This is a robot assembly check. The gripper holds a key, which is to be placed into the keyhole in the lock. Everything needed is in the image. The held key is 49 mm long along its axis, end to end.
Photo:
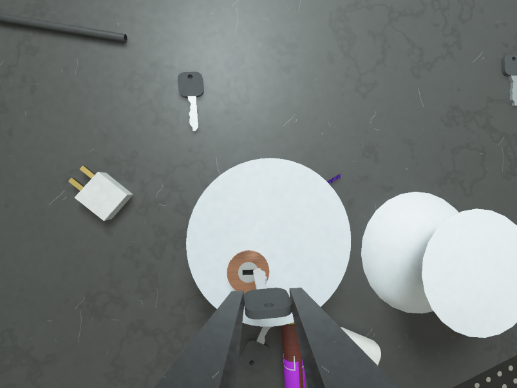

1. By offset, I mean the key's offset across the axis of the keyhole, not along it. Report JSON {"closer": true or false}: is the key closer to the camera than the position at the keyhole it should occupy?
{"closer": true}

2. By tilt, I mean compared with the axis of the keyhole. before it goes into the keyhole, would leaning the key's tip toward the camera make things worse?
yes

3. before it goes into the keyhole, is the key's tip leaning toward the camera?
yes

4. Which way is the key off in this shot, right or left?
It's off to the right.

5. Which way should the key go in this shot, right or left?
It should go left.

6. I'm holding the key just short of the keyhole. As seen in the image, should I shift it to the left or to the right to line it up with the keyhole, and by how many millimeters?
To the left, 6.3 mm
